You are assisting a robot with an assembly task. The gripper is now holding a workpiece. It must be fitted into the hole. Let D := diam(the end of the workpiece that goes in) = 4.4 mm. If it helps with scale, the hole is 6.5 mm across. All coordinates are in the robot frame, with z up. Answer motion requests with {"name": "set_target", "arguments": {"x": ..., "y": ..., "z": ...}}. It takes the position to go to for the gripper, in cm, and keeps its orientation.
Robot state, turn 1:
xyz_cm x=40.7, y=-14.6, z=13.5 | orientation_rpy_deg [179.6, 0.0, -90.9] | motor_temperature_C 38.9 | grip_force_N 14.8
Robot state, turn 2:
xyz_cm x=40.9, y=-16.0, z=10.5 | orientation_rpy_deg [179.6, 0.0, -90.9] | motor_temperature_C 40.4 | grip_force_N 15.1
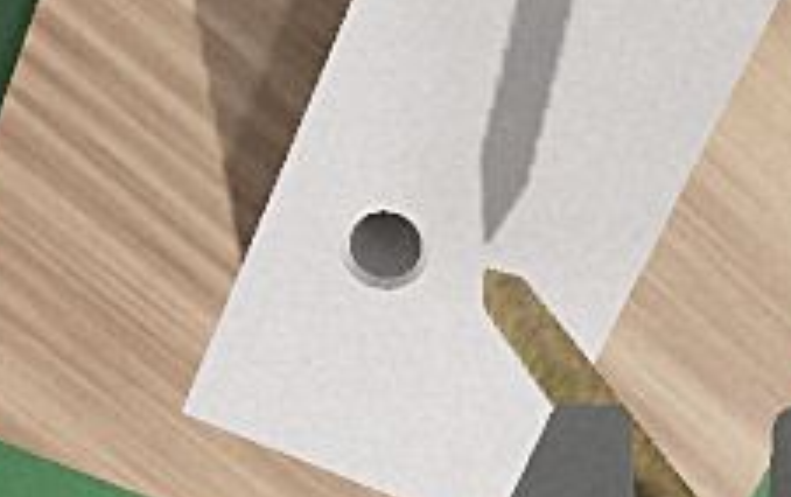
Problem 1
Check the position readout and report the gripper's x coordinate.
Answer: 40.9
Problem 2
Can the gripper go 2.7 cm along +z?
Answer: {"name": "set_target", "arguments": {"x": 40.9, "y": -16.0, "z": 13.2}}
